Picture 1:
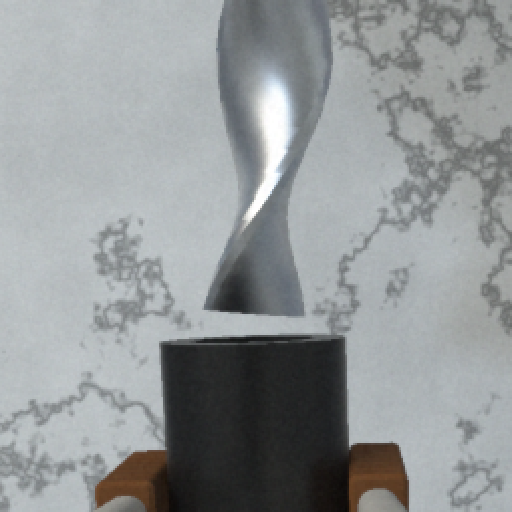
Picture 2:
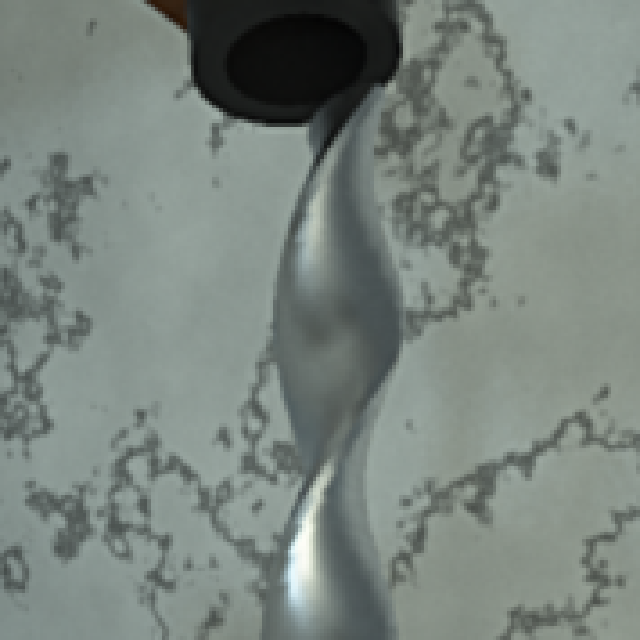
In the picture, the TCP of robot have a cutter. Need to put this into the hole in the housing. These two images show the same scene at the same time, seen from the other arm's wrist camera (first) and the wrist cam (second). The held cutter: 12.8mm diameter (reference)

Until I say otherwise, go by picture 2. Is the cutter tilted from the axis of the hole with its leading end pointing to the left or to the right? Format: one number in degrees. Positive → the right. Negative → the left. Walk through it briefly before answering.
Leading end at [345, 117]
30 mm back along its center line: [337, 409]
If it were straight, that would be at [373, 400]
The difference has a component of 36.6 px to the left
At about 10.69 px/mm, that's 36.6 / 10.69 = 3.4 mm
Its rear end leans asin(3.4 / 30) = 7° that way, so its leading end points to the right
Answer: 7

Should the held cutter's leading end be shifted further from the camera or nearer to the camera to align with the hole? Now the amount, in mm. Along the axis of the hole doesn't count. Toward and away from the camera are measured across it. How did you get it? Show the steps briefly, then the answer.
Picture 2: leading end at [345, 117], hole at [296, 61]
Picture 1: leading end at [255, 313], hole at [253, 338]
Let g be the gap along the axis, d the offset away from picture 2's camera, and s the offset to the right in picture 2
s ≈ 4.2 mm
In picture 2 it looks 5.5 mm out along the axis: 0.81 g + 0.59 d - 0.01 s = 5.5
In picture 1 it looks 2.9 mm out along the axis: 1.0 g + 0.04 d + 0.03 s = 2.9
Solving: g = 2.5 mm, d = 5.9 mm
Answer: 5.9 mm nearer

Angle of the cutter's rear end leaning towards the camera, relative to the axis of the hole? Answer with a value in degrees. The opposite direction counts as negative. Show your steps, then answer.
If it were straight, the cutter would be seen about 55° from end-on
It's seen about 58° from end-on
Its rear end leans 58 - 55 = 3° further from the camera, so its leading end points nearer to the camera
Answer: -3
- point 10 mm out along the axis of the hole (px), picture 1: [248, 244]
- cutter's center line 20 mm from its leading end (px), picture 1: [268, 132]
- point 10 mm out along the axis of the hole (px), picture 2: [304, 155]
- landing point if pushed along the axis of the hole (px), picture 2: [343, 94]
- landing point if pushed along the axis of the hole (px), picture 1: [256, 335]

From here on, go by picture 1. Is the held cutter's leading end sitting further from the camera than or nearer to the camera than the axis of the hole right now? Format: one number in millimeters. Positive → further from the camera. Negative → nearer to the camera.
7.2

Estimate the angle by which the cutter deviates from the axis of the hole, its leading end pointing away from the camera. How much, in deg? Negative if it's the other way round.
2

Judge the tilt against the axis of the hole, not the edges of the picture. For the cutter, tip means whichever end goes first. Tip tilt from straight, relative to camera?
2° away from the camera.
